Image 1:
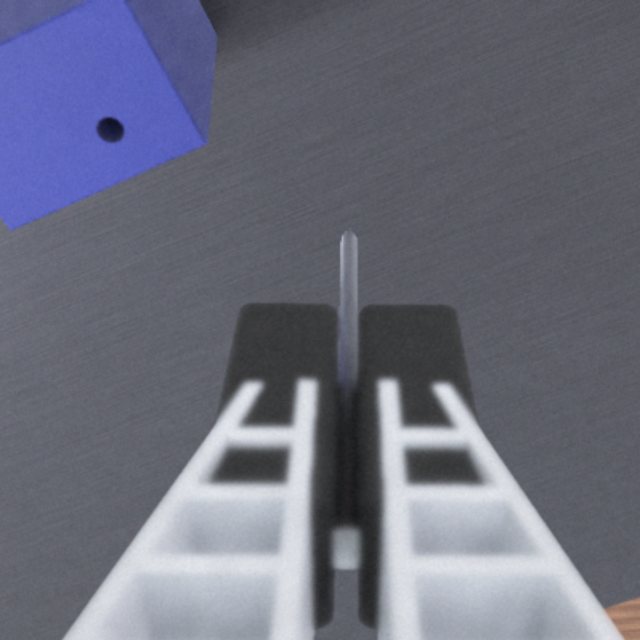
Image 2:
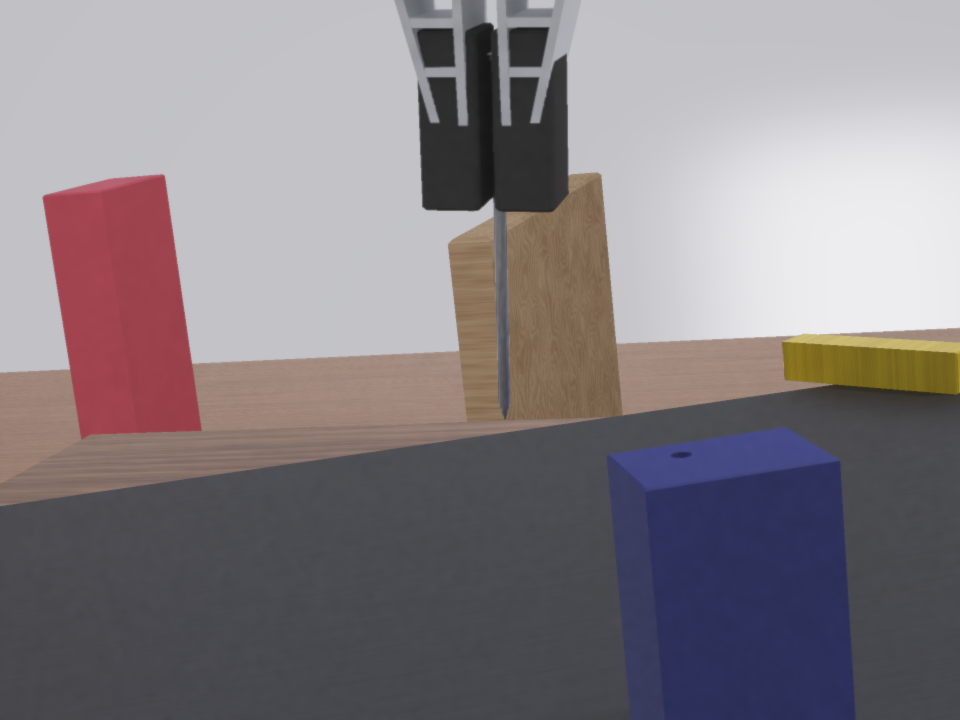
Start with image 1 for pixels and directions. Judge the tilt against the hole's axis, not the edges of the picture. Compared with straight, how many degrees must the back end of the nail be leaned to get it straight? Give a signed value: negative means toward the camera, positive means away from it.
+3°

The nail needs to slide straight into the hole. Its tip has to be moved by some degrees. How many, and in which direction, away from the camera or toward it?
3 degrees, toward the camera.

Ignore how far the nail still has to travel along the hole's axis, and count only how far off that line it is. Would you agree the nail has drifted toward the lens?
No

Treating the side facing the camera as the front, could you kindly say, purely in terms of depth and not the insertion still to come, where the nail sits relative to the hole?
Behind it

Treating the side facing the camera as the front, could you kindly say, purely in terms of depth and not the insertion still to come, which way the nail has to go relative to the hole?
Toward the front

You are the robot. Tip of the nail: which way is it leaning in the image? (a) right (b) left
a

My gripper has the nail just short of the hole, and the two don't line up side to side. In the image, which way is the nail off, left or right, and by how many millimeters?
Right, 34.5 mm

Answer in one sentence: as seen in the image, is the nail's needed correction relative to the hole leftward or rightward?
Its needed correction is leftward.
